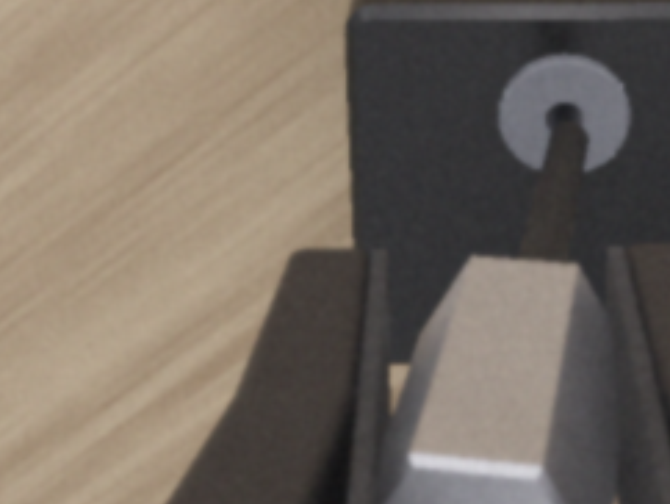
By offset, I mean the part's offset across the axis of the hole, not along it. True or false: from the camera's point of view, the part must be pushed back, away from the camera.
True
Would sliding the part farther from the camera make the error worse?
No
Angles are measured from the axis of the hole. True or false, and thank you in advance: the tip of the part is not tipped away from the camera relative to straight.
False
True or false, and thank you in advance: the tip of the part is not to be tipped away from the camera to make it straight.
True
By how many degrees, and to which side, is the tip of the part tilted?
7.9° to the right
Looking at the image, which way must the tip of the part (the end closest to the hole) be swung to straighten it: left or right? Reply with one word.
left
